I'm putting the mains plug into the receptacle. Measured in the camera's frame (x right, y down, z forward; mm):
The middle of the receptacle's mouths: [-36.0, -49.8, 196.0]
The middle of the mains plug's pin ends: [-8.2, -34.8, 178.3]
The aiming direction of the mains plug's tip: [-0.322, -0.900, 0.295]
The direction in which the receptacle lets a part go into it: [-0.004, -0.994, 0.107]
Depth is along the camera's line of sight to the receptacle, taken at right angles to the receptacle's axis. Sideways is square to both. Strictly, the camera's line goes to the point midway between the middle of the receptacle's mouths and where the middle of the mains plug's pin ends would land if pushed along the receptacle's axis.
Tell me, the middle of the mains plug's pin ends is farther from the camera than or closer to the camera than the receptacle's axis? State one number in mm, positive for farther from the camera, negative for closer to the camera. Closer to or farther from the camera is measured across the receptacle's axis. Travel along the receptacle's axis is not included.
-19.2

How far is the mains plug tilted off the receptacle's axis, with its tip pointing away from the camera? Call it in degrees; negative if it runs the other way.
14

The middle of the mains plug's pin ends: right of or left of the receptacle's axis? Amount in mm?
Right, 25.7 mm

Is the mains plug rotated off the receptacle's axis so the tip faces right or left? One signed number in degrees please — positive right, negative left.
-17
